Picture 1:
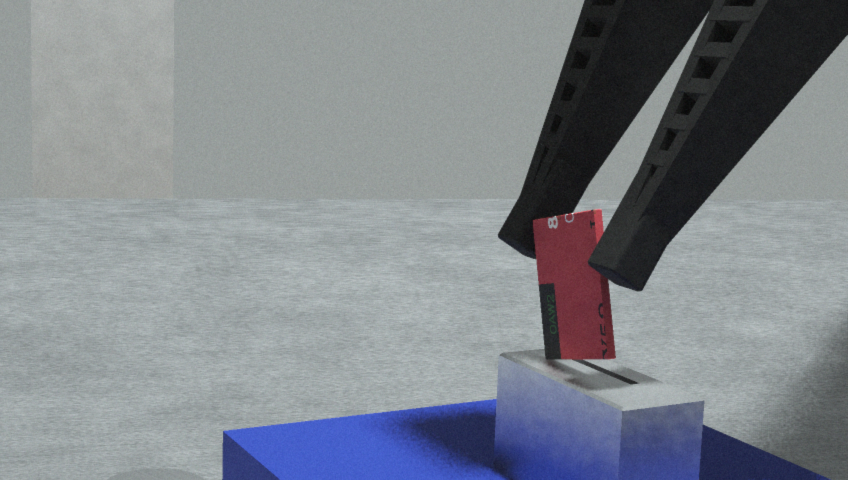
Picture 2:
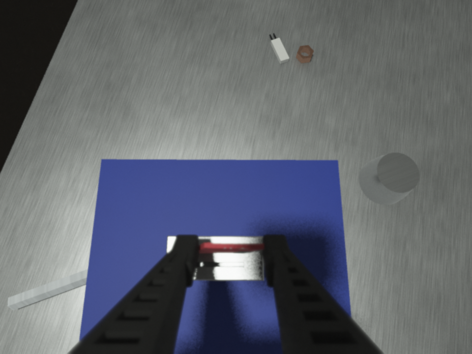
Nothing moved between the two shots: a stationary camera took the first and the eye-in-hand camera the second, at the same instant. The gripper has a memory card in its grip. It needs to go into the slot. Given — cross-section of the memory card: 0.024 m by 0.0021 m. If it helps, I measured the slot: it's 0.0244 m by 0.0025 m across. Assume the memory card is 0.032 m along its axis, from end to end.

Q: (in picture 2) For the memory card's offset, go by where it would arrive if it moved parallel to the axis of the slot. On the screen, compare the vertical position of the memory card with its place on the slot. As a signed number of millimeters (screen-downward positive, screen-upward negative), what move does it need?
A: +6.2 mm
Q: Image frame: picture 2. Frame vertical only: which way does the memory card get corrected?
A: Toward the bottom
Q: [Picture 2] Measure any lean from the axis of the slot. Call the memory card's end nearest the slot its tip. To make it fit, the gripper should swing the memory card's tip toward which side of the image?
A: Right
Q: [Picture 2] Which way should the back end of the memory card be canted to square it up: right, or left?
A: It should be canted left.
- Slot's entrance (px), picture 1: (602, 370)
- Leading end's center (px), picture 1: (579, 359)
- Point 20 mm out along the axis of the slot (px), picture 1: (607, 281)
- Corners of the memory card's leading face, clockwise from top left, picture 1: (545, 359), (553, 358), (615, 358), (607, 359)
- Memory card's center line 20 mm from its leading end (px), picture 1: (570, 268)
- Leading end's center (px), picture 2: (219, 251)
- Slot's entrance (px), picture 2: (219, 264)
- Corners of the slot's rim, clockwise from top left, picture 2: (193, 261), (244, 262), (244, 267), (193, 267)
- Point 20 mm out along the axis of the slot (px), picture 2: (216, 263)
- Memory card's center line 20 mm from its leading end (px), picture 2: (228, 248)
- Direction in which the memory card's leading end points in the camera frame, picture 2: [-0.24, 0.28, 0.93]
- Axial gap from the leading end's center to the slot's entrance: 3.0 mm
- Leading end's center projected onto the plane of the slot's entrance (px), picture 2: (219, 251)
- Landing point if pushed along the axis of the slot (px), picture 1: (578, 372)
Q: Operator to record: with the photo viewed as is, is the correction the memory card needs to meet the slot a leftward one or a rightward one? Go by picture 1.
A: Rightward
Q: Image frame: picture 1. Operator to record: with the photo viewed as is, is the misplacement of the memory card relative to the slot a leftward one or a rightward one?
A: Leftward
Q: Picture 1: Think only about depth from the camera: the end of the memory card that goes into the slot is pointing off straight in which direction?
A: Toward the camera
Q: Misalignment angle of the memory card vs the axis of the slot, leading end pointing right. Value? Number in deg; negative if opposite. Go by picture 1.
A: 9
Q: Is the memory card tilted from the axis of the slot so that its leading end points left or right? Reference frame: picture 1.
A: Right
